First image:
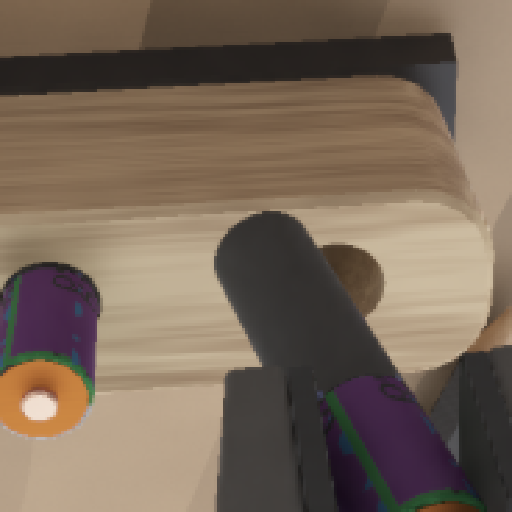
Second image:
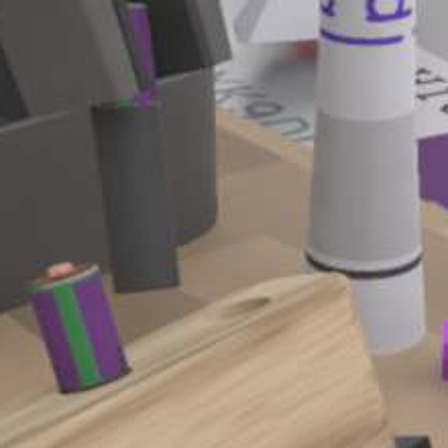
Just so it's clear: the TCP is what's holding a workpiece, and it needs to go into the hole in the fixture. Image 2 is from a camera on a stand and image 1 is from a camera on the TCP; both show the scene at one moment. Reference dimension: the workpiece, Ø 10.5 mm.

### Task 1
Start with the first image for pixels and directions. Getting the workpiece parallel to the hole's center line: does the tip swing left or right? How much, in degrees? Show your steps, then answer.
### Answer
Tip at x=261, y=253
30 mm back along its center line: x=367, y=436
If it were straight, that would be at x=288, y=448
The difference has a component of 80.2 px right
At about 11.81 px/mm, that's 80.2 / 11.81 = 6.8 mm
Its tail end leans asin(6.8 / 30) = 13° that way, so its tip points left
So: Right, 13°
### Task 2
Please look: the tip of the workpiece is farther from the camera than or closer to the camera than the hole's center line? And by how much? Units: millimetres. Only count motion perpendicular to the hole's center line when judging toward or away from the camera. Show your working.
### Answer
The first image: tip at x=261, y=253, hole at x=334, y=286
The second image: tip at x=147, y=291, hole at x=236, y=309
Let g be the gap along the axis, d the offset away from the first image's camera, and s the offset to the right in the first image
s ≈ -7.0 mm
In the first image it looks -4.8 mm out along the axis: 0.57 g + 0.82 d + 0.03 s = -4.8
In the second image it looks 6.6 mm out along the axis: 0.98 g - 0.12 d + 0.15 s = 6.6
Solving: g = 6.6 mm, d = -10.2 mm
So: Closer, 10.2 mm
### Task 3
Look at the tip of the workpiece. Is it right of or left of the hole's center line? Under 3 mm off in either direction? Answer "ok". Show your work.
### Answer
Tip at x=261, y=253, hole at x=334, y=286
Gap along the axis ≈ 6.6 mm
Pushed straight in, it lands at x=257, y=220
Its miss has a component of 64.5 px left
Scale that way ≈ 9.18 px/mm
Offset = 64.5 / 9.18 = 7.0 mm
So: Left
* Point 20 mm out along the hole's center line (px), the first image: x=358, y=402
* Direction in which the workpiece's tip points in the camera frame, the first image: [-0.31, -0.41, 0.86]
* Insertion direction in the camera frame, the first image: [-0.08, -0.43, 0.90]
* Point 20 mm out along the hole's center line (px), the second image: x=199, y=186
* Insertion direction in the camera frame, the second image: [0.26, 0.94, 0.22]
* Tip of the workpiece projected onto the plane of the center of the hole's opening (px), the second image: x=159, y=330
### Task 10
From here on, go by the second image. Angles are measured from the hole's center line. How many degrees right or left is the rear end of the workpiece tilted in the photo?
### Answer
10° right.
